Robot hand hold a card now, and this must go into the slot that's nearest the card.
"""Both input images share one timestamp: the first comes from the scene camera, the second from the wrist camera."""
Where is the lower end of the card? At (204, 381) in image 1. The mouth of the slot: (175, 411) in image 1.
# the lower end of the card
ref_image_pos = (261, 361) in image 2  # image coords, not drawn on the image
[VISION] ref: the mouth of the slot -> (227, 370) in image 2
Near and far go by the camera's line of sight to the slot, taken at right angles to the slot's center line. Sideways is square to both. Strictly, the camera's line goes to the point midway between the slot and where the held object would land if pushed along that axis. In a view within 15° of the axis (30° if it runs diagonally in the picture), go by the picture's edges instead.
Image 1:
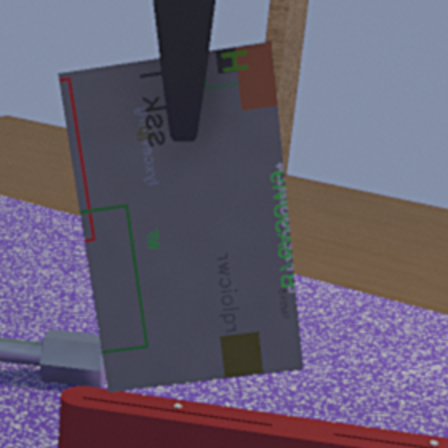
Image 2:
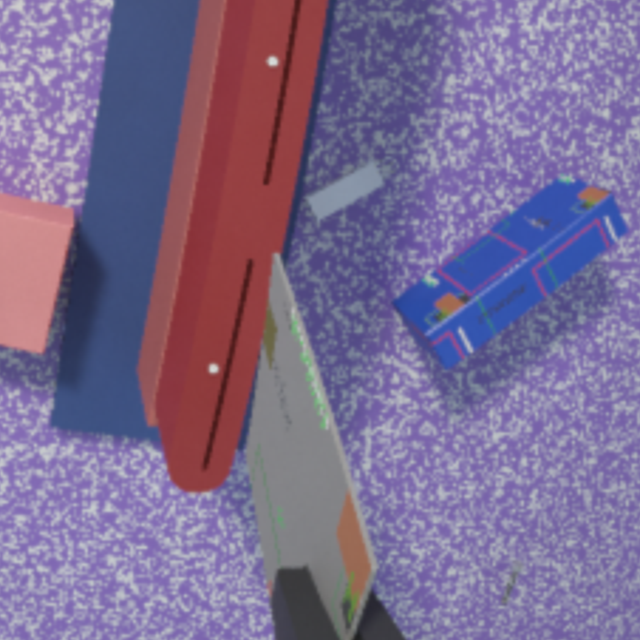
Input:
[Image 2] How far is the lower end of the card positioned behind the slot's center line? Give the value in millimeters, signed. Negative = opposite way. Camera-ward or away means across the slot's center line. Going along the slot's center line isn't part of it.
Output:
-3.7

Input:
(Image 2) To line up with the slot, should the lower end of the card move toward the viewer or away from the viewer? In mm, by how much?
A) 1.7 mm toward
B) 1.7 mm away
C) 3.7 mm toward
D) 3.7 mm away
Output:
D

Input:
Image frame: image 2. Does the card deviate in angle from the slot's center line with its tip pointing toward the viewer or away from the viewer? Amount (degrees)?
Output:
Toward, 10.0 deg

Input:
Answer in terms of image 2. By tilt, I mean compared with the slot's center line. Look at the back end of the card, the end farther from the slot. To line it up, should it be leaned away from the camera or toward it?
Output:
Toward it

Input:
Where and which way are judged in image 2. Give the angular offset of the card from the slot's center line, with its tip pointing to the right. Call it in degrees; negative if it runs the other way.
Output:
8.2

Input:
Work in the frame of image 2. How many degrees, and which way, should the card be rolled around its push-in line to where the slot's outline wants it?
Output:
8.0° clockwise.

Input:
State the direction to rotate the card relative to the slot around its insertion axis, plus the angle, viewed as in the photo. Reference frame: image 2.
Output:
clockwise, 8.0°

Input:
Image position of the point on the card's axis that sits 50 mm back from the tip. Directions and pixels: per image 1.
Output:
(181, 200)

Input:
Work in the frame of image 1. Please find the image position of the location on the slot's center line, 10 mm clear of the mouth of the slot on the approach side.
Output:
(179, 378)

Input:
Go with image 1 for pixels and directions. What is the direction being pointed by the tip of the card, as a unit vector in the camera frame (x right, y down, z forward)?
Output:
[0.15, 0.93, 0.34]

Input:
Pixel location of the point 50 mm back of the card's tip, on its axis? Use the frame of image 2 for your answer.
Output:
(297, 521)

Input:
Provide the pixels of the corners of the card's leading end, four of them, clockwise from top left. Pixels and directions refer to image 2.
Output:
(273, 258), (277, 258), (249, 449), (246, 449)

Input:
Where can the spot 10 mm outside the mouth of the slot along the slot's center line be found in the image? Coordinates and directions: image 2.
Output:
(234, 387)

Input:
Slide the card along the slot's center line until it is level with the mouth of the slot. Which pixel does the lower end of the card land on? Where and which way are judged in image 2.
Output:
(251, 342)

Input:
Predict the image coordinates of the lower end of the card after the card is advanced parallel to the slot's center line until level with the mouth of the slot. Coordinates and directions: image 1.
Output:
(200, 420)

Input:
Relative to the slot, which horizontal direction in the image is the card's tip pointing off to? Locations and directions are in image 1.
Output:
Right

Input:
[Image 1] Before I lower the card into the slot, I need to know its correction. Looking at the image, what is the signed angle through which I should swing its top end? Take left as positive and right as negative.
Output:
-12.7°
